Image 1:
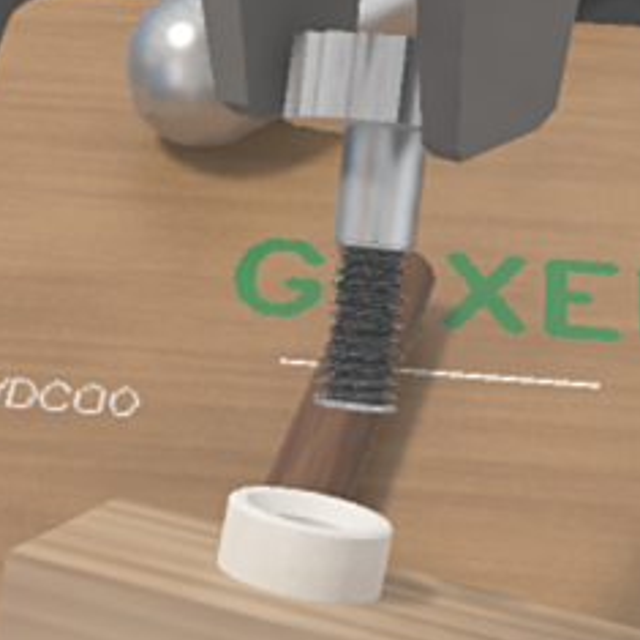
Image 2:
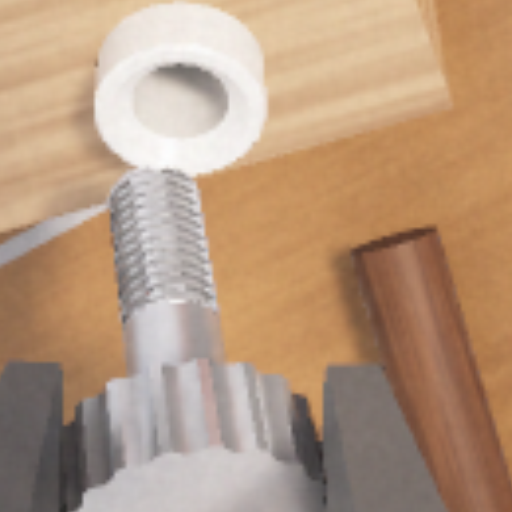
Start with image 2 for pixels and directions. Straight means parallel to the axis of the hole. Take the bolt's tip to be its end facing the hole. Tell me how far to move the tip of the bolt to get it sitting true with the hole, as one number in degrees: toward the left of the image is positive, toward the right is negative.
-7°
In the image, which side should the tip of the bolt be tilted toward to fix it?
Right
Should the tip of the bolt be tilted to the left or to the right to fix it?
The tip should be tilted to the right.
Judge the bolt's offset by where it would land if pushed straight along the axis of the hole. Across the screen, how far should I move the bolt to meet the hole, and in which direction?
2.1 mm to the right
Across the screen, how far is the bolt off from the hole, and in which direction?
2.1 mm to the left
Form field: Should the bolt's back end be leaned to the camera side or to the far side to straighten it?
The back end should be leaned 2° to the camera side.
